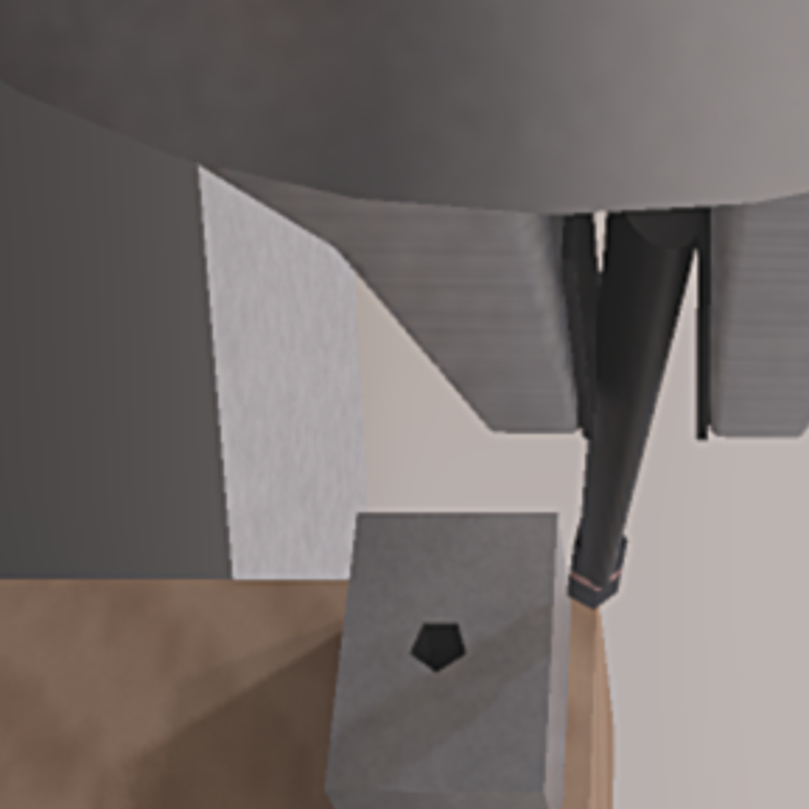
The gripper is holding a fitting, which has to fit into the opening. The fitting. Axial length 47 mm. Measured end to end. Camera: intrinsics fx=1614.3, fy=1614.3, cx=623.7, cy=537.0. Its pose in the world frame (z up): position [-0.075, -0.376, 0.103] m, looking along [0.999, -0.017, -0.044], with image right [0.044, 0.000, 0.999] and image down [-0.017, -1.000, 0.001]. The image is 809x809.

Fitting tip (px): x=591, y=587
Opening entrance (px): x=438, y=645
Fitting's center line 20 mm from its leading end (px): x=613, y=448
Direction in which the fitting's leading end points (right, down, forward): [-0.10, 0.52, 0.85]
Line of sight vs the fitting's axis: 30°
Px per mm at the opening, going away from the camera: 11.0
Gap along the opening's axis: 2.1 mm
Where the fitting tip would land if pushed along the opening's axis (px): x=592, y=599
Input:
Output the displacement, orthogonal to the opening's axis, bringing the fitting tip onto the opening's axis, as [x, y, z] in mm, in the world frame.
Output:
[-2.1, -3.7, -12.5]
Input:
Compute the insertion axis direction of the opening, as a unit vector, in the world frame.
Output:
[0.87, -0.49, 0.00]
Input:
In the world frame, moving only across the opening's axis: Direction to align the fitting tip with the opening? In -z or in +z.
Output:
-z
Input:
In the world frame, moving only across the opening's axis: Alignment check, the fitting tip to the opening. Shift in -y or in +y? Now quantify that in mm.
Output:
-y, 3.7 mm
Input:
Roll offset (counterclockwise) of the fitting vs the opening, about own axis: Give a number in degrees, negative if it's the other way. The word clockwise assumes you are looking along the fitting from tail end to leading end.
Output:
8
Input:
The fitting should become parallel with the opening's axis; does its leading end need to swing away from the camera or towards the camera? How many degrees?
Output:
Away, 1°
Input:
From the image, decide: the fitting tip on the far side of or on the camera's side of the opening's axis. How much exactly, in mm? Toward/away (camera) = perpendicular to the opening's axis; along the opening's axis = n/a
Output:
Far side, 1.0 mm
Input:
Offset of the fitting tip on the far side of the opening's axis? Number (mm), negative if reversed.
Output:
1.0
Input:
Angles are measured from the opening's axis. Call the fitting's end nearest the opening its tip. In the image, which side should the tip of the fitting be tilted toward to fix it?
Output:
Right
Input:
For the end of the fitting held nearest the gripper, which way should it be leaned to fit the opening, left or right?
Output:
left
